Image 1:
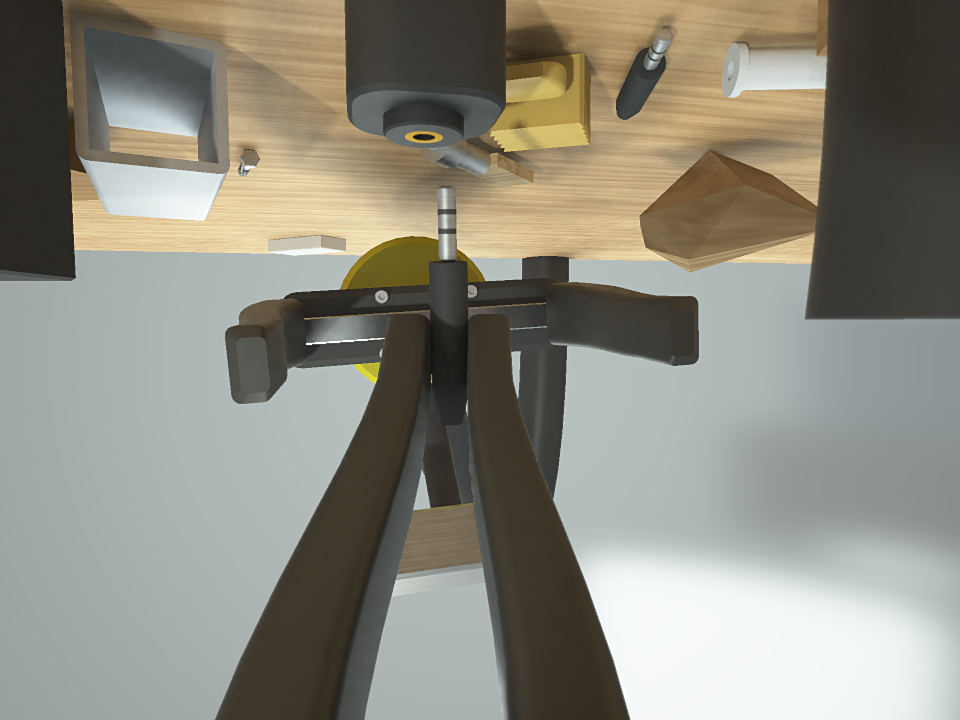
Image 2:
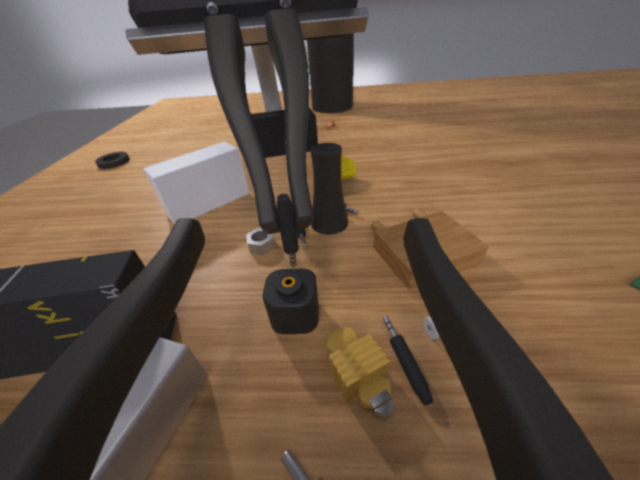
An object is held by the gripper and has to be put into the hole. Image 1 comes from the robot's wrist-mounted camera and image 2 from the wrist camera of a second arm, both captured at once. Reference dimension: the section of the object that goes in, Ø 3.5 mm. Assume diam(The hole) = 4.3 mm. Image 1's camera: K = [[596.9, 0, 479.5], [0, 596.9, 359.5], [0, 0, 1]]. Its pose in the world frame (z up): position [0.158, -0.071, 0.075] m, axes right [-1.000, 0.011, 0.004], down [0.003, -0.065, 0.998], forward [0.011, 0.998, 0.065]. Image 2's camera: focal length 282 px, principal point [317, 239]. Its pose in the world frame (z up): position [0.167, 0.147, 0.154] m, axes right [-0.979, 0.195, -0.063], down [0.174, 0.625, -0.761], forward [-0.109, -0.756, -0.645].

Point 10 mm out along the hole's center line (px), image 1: [424, 191]
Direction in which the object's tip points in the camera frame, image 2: [0.03, 0.64, 0.76]

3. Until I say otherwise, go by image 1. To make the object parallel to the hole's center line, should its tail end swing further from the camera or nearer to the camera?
Nearer
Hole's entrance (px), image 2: [288, 281]
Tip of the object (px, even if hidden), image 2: [293, 265]
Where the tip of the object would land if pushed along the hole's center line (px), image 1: [445, 133]
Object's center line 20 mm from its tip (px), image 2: [289, 240]
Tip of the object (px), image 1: [446, 185]
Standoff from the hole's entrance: 10 mm

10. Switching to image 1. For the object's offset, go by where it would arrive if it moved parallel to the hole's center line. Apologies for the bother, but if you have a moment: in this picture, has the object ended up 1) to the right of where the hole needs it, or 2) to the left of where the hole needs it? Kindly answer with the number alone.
1

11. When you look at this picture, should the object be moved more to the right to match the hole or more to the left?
left
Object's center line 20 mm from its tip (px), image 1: [448, 293]
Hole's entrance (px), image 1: [423, 137]
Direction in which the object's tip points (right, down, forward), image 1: [-0.01, -0.97, -0.24]
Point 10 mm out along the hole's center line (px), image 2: [285, 268]
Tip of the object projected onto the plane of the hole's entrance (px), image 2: [295, 277]

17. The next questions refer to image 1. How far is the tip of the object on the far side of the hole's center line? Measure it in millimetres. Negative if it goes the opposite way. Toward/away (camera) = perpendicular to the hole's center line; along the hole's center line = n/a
-2

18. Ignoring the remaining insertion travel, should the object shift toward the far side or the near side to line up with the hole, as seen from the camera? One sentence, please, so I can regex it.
It should shift toward the far side.

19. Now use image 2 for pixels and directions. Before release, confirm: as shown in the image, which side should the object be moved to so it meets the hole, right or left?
Left
